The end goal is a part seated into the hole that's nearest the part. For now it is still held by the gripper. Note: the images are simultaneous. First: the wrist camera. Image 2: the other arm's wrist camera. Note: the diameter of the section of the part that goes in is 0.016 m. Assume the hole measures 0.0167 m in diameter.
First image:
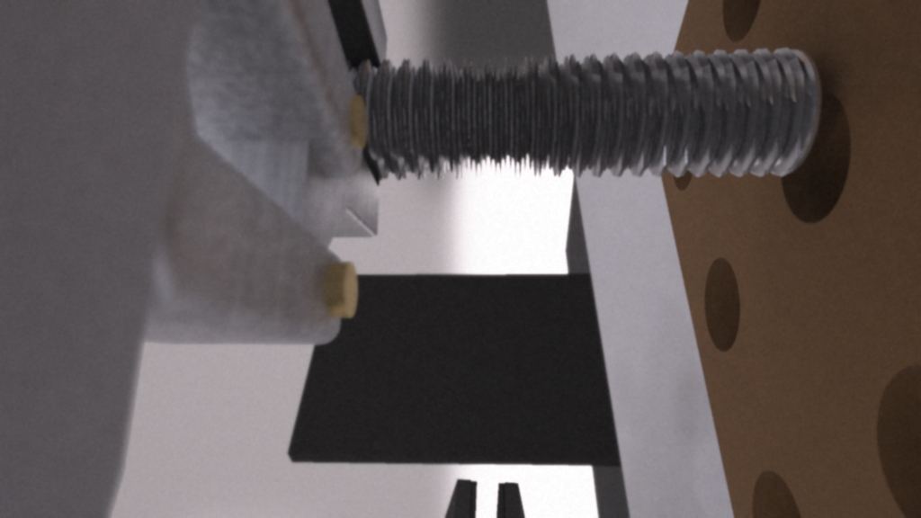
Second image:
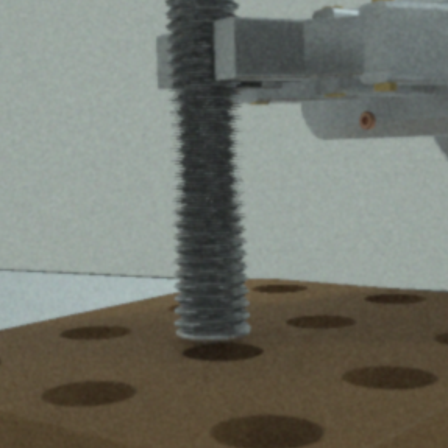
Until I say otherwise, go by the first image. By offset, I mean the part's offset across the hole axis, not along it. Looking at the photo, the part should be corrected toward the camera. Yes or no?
Yes

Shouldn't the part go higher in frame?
No

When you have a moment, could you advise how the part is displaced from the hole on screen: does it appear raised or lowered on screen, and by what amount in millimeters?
Raised, 5.5 mm
